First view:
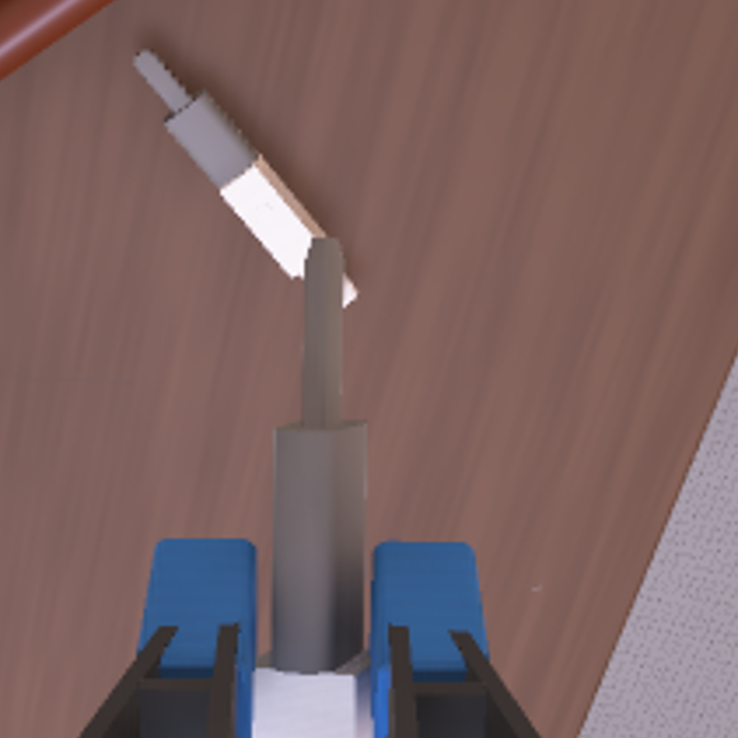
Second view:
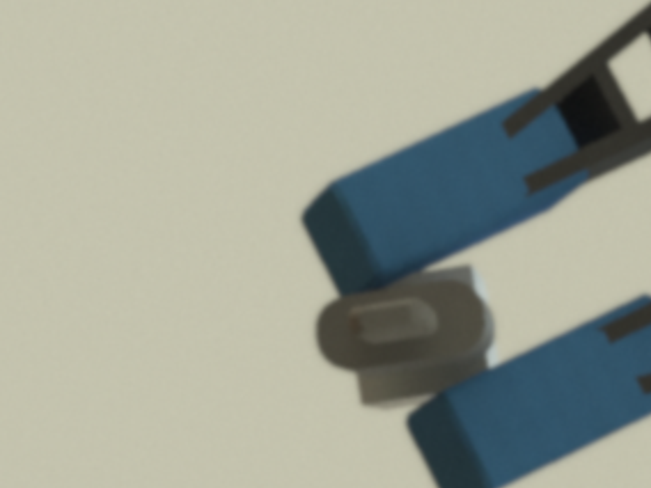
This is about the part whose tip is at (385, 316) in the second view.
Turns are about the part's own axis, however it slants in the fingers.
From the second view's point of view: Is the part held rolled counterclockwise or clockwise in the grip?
clockwise

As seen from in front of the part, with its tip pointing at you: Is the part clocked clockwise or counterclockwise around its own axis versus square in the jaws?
clockwise

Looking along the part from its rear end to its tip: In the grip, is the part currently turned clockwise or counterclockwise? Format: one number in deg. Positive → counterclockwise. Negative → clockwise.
18
